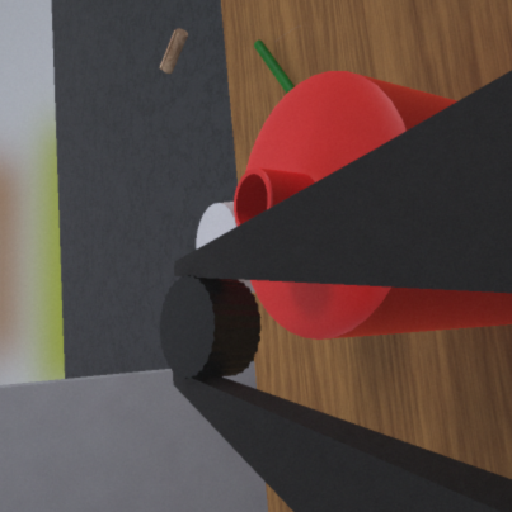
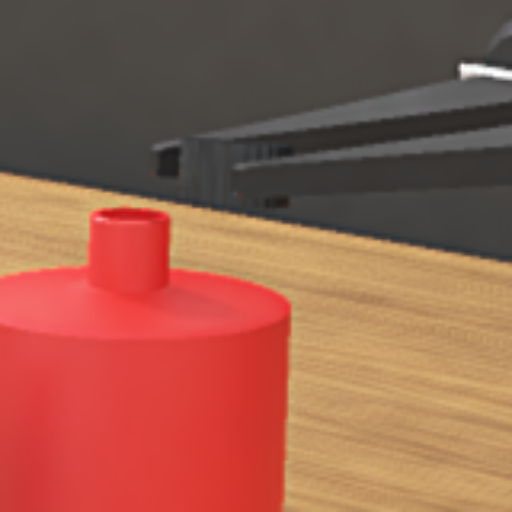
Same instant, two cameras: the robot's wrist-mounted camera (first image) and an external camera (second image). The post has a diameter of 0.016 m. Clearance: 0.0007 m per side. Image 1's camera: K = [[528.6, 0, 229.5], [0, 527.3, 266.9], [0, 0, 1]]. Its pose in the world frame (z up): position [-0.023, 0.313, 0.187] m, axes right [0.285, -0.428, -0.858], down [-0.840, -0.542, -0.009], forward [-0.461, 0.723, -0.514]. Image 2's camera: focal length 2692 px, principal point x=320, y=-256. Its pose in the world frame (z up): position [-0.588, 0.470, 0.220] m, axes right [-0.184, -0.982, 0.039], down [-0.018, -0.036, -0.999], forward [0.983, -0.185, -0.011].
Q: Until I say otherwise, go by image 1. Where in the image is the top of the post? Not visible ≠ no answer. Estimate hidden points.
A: x=251, y=202
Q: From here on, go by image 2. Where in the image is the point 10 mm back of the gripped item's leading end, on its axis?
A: x=236, y=150
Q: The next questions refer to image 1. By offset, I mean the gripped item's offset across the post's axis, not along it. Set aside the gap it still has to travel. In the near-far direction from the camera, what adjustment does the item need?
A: Move it farther from the camera.
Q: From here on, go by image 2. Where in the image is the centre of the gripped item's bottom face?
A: x=232, y=203
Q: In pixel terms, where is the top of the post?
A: x=130, y=214
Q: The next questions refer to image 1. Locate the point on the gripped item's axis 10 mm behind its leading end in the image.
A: x=191, y=326
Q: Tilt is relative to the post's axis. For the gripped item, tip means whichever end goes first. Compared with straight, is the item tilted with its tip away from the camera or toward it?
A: It's tilted with its tip away from the camera.
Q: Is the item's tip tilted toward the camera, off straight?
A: No.
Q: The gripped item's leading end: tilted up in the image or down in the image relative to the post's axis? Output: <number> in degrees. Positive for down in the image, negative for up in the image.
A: 4
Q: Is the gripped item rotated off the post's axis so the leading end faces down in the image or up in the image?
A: Down
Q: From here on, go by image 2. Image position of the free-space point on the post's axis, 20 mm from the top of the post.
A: x=134, y=112
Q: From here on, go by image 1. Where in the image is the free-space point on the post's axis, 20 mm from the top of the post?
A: x=171, y=195
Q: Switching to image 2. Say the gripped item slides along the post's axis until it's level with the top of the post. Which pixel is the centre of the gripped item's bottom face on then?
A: x=231, y=237
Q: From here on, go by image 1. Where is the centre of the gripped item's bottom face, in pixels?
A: x=229, y=326
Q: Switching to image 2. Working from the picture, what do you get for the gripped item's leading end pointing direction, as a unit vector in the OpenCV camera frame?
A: [-0.07, 0.99, -0.11]
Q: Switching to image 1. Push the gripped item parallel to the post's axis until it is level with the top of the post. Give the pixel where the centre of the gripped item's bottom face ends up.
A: x=254, y=325
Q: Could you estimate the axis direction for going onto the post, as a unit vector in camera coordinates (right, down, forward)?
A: [0.86, 0.01, 0.51]
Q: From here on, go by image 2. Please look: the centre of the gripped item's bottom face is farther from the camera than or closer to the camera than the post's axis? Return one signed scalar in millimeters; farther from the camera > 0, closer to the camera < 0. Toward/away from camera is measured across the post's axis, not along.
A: -20.0
